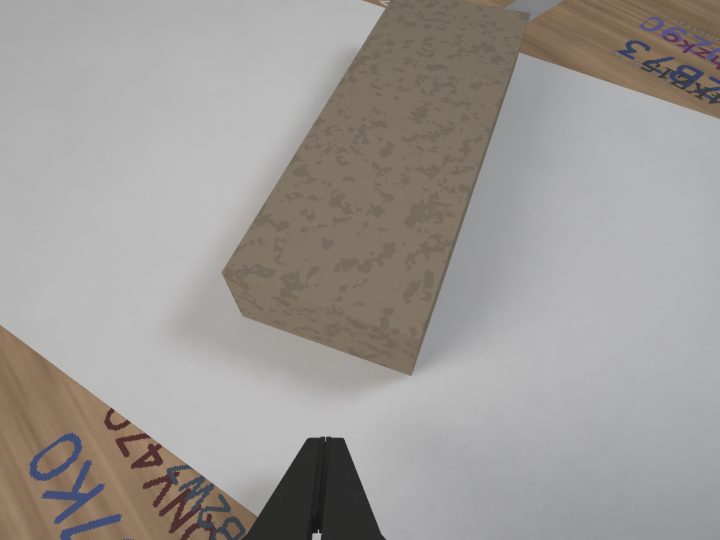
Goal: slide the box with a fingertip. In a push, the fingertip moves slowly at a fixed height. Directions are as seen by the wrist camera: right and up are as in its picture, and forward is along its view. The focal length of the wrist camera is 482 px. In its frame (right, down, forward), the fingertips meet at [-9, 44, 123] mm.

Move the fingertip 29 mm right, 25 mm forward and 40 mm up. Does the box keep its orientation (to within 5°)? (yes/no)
no

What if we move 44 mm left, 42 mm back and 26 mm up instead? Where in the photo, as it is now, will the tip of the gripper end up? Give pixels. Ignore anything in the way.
[46, 378]

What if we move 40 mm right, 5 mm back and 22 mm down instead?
[486, 539]
